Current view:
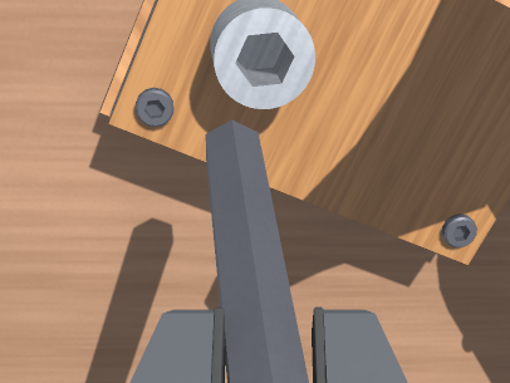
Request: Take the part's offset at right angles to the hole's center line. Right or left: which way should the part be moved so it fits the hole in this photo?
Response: right

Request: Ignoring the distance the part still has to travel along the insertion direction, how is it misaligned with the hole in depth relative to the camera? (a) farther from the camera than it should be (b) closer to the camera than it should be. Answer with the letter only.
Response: a

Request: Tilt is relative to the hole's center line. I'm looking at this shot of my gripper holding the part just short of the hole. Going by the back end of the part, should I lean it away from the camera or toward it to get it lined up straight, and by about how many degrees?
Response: Toward the camera, 12°

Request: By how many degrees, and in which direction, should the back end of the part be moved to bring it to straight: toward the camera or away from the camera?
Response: 12°, toward the camera

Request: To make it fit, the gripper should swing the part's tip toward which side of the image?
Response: Left

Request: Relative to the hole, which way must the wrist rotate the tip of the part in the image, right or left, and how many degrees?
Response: Left, 4 degrees

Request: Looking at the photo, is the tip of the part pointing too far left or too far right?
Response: It's pointing too far right.
